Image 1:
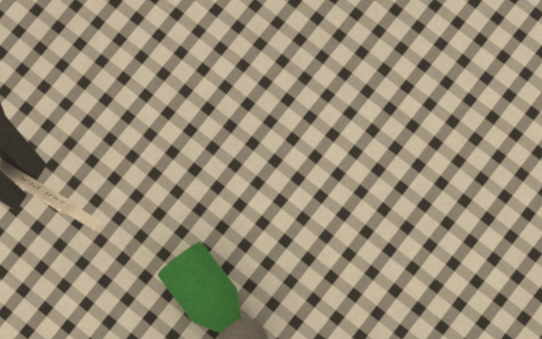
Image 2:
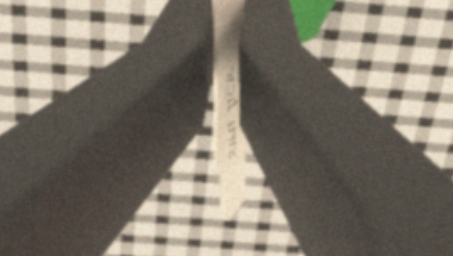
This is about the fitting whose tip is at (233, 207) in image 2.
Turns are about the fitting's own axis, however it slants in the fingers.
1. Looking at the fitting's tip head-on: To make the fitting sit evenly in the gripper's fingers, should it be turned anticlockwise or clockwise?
clockwise
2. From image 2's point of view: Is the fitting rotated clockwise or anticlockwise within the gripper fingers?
clockwise
